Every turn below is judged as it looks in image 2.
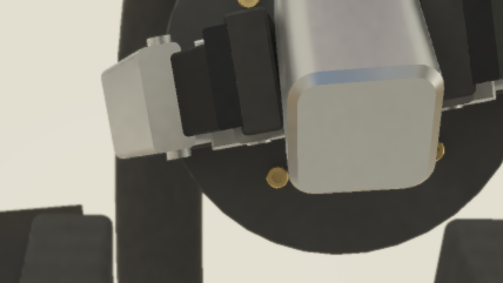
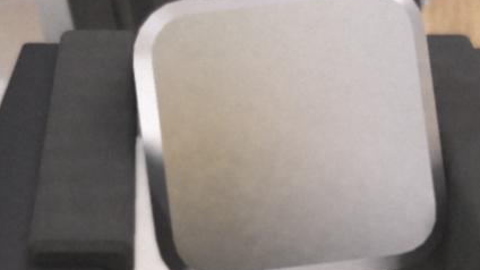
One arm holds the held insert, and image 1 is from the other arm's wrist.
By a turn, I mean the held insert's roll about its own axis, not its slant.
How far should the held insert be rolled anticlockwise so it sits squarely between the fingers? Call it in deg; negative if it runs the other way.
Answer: -8
